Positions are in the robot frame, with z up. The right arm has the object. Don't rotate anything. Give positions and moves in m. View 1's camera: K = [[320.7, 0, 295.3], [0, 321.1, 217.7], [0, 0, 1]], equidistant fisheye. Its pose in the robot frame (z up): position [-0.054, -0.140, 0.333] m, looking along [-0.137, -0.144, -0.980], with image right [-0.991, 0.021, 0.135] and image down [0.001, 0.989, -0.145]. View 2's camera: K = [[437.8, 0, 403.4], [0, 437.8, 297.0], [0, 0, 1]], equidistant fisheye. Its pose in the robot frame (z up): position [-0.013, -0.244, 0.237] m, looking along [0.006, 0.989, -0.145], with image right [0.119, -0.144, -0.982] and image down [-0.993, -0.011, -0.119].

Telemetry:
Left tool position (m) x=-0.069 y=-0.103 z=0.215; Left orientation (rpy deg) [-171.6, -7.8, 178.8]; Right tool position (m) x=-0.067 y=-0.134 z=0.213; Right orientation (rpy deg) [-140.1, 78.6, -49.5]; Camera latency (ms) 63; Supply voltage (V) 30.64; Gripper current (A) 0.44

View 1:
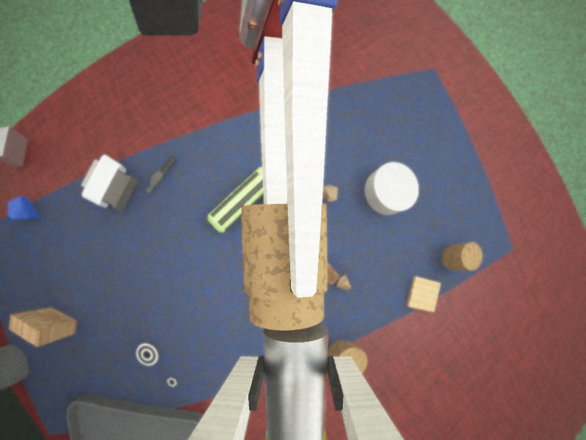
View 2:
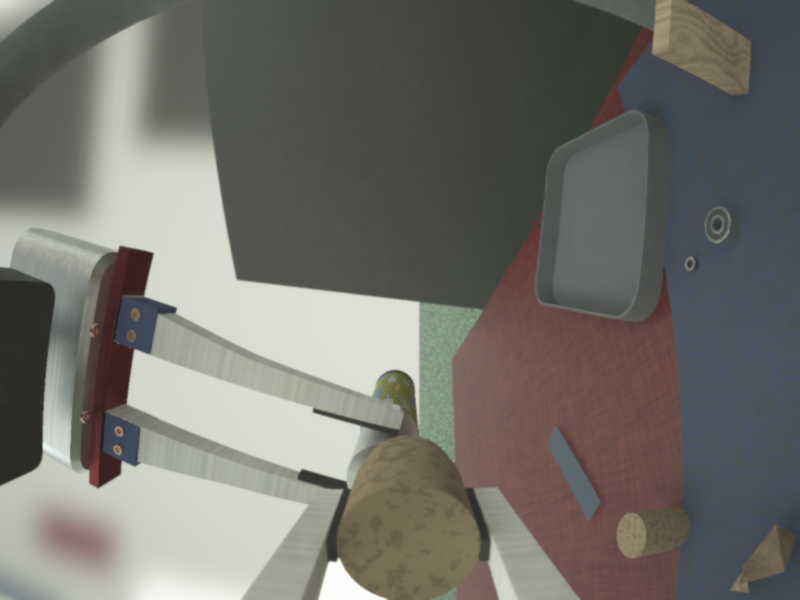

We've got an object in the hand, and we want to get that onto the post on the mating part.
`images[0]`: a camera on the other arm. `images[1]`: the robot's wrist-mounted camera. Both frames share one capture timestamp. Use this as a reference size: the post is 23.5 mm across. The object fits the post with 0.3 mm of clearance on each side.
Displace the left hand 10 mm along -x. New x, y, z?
x=-0.079 y=-0.103 z=0.215

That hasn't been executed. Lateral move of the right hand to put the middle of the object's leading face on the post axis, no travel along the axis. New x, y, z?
x=-0.069 y=-0.133 z=0.220
